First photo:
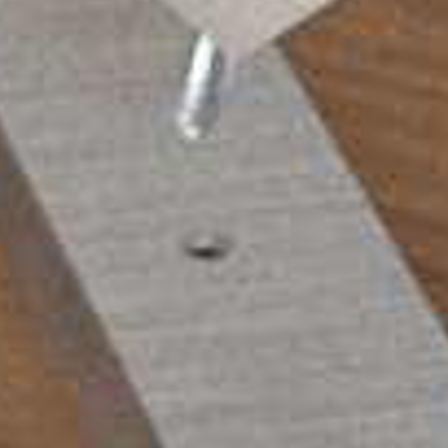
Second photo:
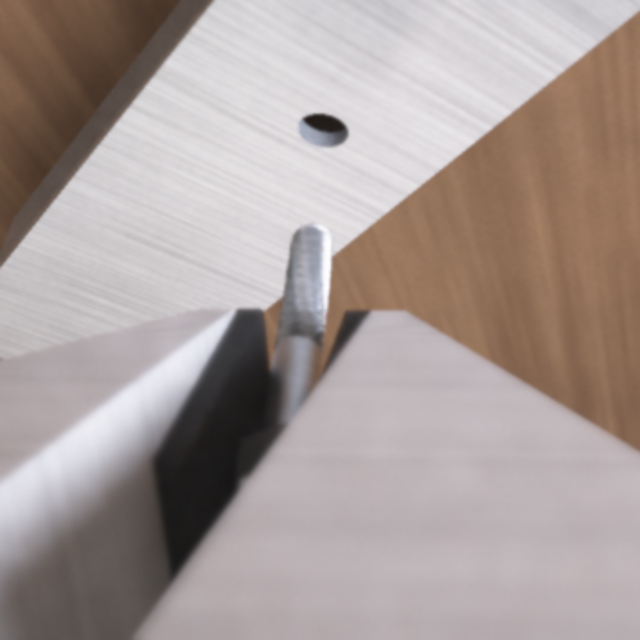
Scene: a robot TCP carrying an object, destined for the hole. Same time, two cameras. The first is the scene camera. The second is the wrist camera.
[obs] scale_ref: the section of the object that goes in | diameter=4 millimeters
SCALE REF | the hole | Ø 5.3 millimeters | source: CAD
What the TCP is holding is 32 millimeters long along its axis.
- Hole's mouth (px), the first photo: [205, 243]
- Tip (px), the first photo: [191, 121]
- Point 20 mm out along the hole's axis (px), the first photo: [206, 56]
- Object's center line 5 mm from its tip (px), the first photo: [203, 85]
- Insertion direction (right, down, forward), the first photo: [0.06, 0.90, 0.44]
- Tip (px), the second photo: [312, 240]
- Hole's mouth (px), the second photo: [323, 130]
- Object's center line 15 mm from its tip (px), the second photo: [299, 340]
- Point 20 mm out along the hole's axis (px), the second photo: [293, 294]
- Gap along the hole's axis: 12.9 mm
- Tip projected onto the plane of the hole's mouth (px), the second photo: [330, 139]
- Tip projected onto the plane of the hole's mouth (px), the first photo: [190, 241]
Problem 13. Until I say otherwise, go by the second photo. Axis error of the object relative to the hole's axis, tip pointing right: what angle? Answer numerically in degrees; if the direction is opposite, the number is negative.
-2
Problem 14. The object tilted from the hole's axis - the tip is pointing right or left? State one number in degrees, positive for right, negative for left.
-2
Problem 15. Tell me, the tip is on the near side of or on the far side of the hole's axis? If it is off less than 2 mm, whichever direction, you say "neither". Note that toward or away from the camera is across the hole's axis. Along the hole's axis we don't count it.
neither
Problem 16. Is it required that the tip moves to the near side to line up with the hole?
Yes
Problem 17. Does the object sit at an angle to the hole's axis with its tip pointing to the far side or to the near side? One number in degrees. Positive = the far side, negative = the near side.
21
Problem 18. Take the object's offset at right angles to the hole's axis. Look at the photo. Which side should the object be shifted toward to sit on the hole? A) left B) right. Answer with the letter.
A
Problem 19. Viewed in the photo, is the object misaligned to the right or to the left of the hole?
Right
